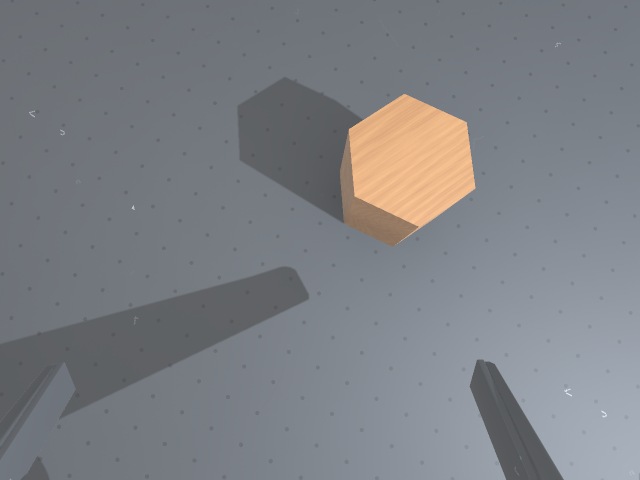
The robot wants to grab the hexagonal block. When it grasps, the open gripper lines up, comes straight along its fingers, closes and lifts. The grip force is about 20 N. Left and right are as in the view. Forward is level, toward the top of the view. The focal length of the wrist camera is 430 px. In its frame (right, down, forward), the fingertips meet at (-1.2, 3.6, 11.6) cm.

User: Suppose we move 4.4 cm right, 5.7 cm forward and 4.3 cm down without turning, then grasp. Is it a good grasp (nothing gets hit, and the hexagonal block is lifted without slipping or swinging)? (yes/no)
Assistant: yes

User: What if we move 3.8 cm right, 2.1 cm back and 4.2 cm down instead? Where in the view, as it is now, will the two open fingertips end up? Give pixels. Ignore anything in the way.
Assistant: (239, 418) and (537, 416)
